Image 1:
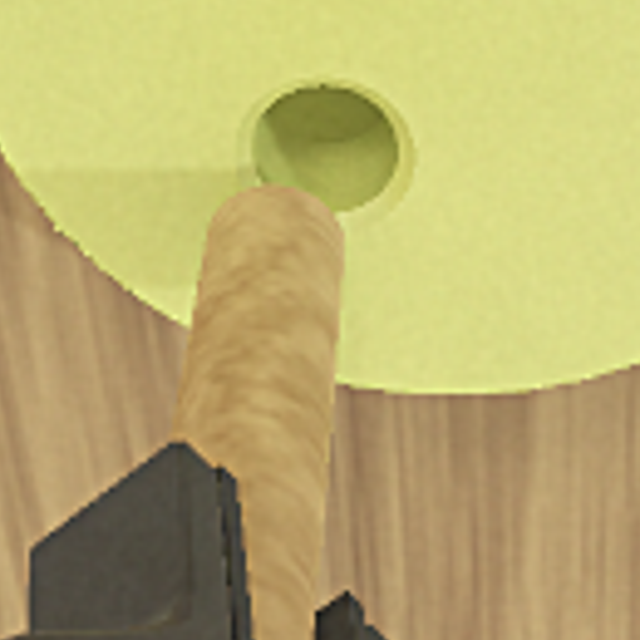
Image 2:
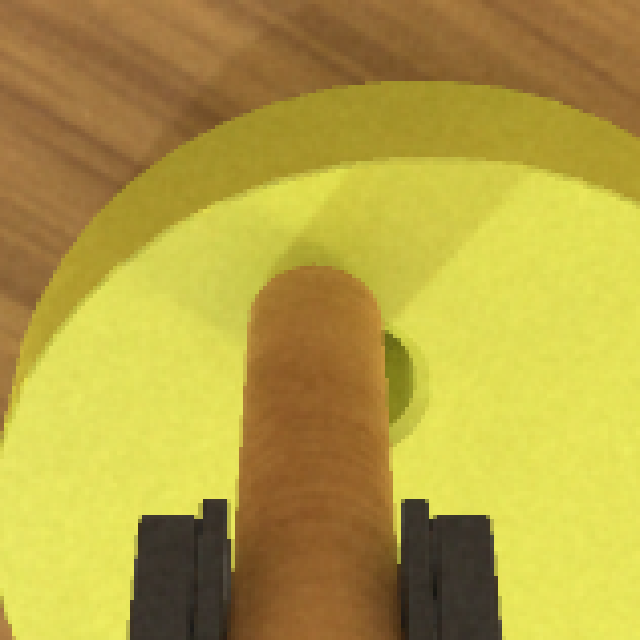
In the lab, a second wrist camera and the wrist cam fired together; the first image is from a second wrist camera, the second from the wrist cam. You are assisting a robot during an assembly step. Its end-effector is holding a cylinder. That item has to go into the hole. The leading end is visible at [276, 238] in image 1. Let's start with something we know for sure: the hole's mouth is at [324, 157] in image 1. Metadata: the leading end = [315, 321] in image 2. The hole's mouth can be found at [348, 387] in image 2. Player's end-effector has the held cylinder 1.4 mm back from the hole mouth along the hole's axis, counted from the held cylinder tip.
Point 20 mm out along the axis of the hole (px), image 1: [320, 281]
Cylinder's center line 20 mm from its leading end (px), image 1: [258, 376]
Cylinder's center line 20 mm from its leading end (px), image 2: [315, 427]
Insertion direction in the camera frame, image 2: [-0.01, -0.54, 0.84]
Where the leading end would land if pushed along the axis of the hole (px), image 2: [314, 313]
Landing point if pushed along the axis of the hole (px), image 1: [277, 229]

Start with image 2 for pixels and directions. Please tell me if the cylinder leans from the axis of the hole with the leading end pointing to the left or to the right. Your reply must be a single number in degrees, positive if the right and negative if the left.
+1

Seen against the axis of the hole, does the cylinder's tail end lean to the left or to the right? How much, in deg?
1° left

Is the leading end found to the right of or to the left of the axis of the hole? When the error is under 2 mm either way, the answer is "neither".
Left

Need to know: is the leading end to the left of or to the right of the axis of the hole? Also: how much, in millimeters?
2.7 mm left

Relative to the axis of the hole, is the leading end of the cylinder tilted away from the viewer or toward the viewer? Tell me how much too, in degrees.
3° away

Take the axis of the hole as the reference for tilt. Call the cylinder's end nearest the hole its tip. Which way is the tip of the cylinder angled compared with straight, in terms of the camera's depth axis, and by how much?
Away from the camera, 3°

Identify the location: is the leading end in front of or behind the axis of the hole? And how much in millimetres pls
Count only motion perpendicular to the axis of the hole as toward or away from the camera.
7.7 mm in front

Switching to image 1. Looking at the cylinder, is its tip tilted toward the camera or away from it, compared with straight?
toward

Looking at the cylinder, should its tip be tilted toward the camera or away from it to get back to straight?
away

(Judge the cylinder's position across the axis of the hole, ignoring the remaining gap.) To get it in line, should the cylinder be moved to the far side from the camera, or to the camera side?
To the camera side, 7.3 mm.

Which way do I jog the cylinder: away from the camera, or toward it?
toward
